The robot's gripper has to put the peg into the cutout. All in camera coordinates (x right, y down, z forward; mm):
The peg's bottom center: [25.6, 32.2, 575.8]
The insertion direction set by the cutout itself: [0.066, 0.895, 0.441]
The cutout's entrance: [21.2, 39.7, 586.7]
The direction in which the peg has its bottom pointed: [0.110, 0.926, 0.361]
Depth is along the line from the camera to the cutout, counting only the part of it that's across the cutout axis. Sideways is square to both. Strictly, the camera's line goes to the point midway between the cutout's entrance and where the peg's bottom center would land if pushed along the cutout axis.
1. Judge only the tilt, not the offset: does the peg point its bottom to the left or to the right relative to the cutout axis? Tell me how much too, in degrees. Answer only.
right, 3 degrees

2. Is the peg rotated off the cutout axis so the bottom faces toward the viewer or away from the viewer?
toward

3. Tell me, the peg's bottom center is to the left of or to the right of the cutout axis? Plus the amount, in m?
right, 0.0052 m

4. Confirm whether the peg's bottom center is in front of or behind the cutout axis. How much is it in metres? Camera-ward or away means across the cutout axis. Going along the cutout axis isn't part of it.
in front, 0.0064 m
